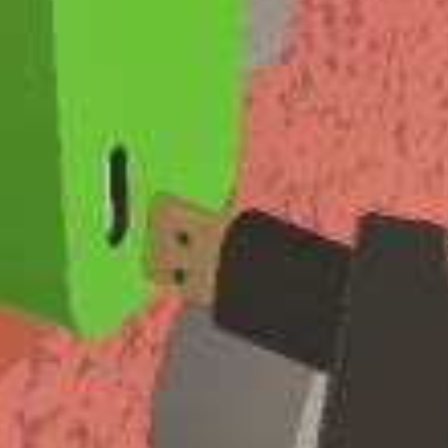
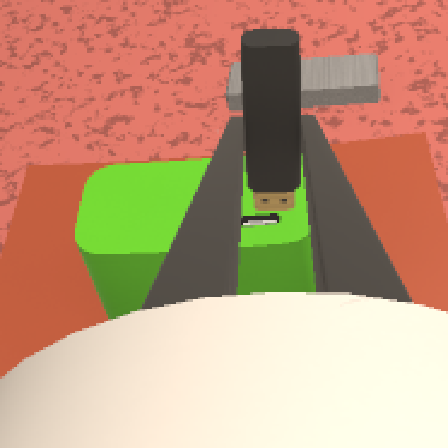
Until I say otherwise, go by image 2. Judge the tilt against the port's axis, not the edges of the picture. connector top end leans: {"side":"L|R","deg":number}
{"side":"R","deg":6}
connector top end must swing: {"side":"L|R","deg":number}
{"side":"L","deg":6}
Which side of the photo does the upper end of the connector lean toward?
The right.
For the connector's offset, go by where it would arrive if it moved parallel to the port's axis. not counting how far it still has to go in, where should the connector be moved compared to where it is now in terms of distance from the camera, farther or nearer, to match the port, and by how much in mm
nearer, 0.8 mm
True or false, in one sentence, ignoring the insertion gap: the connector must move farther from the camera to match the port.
False, it must not move farther from the camera.
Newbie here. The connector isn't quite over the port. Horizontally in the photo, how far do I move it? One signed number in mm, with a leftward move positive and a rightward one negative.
+3.5 mm
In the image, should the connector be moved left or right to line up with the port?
Left
